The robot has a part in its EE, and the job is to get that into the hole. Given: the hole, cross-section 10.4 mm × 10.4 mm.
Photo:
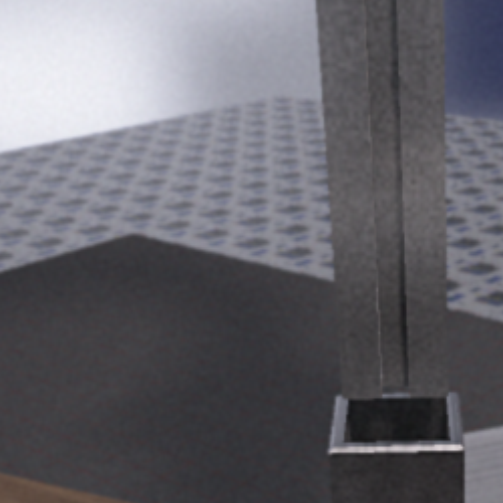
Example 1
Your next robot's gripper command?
It's lined up and straight, so guide it straight in.
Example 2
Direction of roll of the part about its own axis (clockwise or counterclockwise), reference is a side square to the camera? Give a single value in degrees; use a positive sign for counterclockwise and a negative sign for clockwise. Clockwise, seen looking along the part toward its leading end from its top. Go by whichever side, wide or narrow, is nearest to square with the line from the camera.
-1
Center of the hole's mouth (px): (397, 418)
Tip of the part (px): (395, 377)
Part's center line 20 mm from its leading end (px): (387, 169)
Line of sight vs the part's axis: 67 deg
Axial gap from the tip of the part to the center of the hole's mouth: 4.5 mm
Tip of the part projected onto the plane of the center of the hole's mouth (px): (397, 418)
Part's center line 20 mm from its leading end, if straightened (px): (388, 169)
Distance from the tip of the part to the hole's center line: 0.0 mm
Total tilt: 0 deg
